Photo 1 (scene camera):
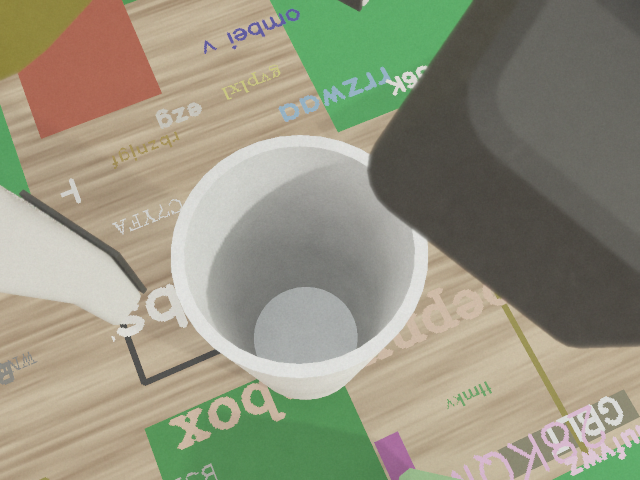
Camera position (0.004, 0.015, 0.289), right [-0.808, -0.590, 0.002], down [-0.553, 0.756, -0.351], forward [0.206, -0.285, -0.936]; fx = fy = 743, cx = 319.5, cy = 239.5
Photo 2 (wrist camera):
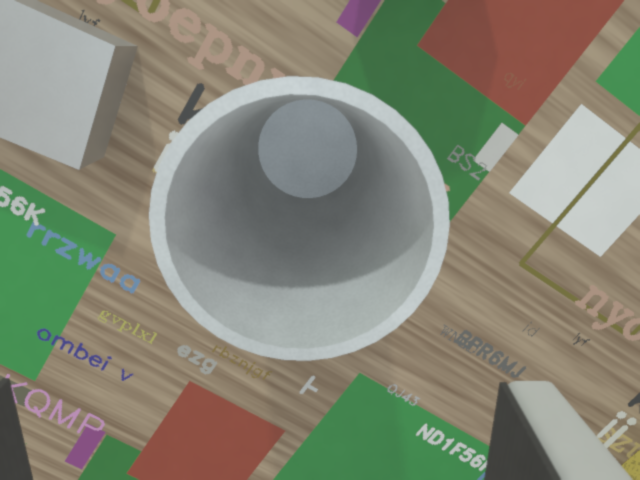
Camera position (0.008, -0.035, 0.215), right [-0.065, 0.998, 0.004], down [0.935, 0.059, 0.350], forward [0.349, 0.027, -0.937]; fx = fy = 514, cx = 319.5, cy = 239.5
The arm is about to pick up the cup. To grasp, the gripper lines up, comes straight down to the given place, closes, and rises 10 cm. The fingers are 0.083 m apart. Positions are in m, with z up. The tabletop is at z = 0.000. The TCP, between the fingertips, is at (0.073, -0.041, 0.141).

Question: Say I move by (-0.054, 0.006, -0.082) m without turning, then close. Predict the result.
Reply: It slips out as the fingers close.

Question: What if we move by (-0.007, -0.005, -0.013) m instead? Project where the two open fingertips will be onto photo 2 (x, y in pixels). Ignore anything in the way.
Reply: (29, 352) and (451, 356)

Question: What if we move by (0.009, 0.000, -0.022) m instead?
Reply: (82, 393) and (452, 396)
